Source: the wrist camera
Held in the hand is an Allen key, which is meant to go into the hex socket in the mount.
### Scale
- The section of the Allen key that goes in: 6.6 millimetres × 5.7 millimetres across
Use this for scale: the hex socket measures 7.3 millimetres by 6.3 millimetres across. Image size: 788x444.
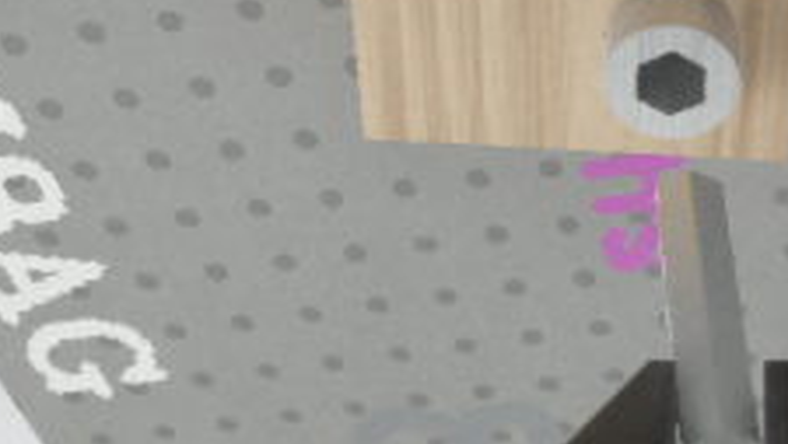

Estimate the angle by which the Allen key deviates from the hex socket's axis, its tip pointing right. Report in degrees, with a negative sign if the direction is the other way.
-5
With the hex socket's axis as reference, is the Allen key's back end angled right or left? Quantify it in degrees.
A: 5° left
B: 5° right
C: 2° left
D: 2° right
B
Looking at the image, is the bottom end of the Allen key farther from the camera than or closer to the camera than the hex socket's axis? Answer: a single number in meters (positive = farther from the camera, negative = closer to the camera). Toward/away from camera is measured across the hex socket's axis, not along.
0.0038
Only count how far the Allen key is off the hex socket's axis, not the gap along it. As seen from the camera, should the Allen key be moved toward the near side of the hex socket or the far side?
near
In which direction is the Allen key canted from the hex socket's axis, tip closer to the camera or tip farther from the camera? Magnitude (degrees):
1° closer
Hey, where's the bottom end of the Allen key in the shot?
(688, 195)
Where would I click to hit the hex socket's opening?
(671, 84)
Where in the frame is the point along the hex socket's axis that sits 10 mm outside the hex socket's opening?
(670, 152)
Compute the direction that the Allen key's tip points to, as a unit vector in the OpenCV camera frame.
[-0.12, -0.70, 0.70]
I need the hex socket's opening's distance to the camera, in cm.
14.8 cm
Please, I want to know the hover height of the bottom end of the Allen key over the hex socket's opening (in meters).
0.0112
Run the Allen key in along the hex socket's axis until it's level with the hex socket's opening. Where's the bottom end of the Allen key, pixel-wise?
(688, 118)
